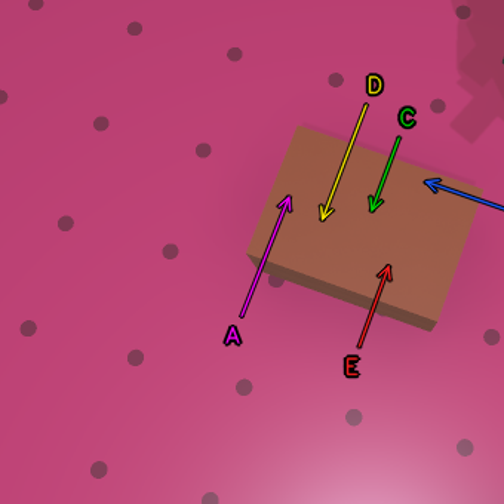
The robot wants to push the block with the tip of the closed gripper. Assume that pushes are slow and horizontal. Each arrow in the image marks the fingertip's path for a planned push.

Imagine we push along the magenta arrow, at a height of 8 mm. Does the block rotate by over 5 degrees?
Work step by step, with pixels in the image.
The push goes from (241, 316) to (288, 197).
In the image, it goes mostly up.
The center of mass is at (366, 231). Projected to the push's height, it's at (366, 236).
The push's line passes left of the center of mass.
Pushing up, left of the center of mass, turns it clockwise.
Answer: Yes.
